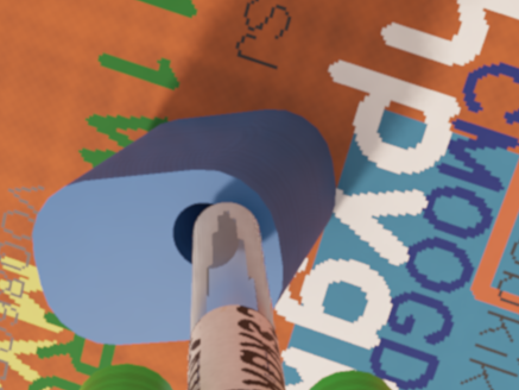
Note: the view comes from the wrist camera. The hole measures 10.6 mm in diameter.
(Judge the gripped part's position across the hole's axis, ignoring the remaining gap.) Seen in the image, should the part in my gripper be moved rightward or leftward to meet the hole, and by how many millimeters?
Leftward, 4.0 mm
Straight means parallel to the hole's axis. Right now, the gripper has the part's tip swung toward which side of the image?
Left
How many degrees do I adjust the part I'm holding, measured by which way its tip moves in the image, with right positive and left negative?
15°
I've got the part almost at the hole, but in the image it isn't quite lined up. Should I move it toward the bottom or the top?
bottom
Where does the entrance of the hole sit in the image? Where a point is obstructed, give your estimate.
[205, 236]
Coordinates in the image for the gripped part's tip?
[226, 233]
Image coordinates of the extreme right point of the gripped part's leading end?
[256, 232]
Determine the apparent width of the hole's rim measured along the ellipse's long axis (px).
69 px
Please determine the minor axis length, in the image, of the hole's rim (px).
63 px
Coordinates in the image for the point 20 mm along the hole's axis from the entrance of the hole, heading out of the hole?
[167, 276]
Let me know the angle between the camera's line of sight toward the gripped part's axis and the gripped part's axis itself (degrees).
16 deg
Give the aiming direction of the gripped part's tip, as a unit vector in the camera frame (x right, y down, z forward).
[-0.07, -0.36, 0.93]
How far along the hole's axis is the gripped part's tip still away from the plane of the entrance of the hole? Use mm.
2.4 mm
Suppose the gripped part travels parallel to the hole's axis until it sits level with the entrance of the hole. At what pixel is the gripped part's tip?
[230, 229]
